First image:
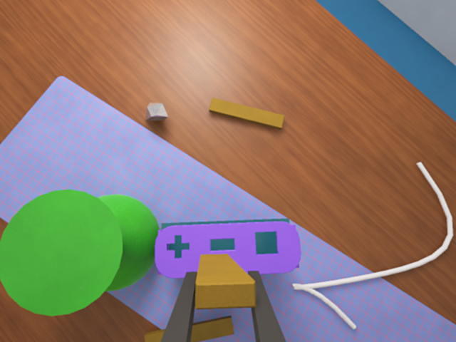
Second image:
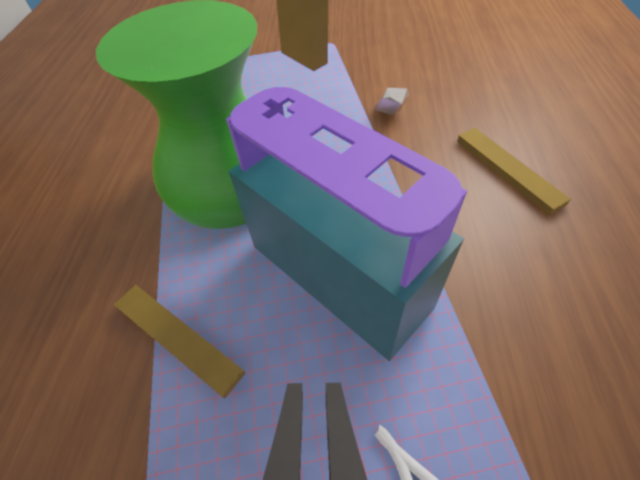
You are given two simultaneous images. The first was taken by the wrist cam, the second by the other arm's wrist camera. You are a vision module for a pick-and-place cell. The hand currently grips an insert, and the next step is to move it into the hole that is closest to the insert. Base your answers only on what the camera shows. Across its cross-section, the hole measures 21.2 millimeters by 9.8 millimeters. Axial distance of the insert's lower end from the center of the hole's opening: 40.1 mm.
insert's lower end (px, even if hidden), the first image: [214, 259]
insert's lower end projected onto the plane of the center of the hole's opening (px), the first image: [214, 253]
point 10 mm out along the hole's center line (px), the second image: [331, 121]
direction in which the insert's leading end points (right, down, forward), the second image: [0.01, 0.58, 0.82]
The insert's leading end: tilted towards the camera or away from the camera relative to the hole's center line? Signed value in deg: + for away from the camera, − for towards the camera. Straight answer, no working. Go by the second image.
1
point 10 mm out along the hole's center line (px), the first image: [222, 245]
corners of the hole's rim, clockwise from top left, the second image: [309, 134], [322, 124], [354, 142], [341, 153]
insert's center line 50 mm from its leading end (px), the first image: [217, 269]
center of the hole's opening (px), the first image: [222, 244]
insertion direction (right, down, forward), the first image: [-0.04, 0.18, 0.98]
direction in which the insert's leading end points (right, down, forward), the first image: [-0.08, 0.21, 0.97]
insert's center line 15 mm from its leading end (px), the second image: [302, 20]
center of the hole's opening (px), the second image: [331, 138]
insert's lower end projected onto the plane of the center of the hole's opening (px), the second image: [311, 139]
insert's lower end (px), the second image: [304, 59]
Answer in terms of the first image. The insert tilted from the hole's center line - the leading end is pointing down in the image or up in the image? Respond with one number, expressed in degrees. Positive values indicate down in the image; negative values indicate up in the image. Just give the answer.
2
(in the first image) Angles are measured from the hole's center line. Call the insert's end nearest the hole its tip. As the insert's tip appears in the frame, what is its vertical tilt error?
Tip tilted down
